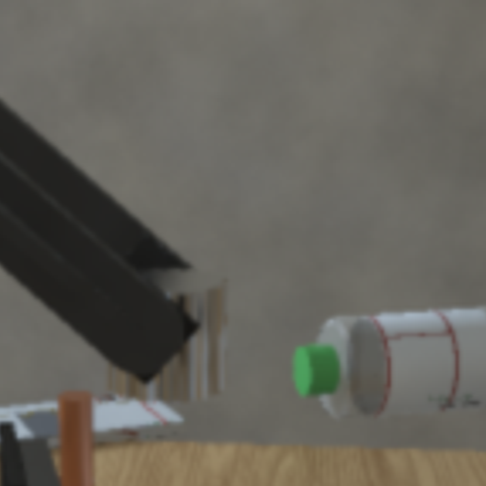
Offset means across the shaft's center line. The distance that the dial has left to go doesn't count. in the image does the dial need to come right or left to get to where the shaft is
left
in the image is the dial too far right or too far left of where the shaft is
too far right
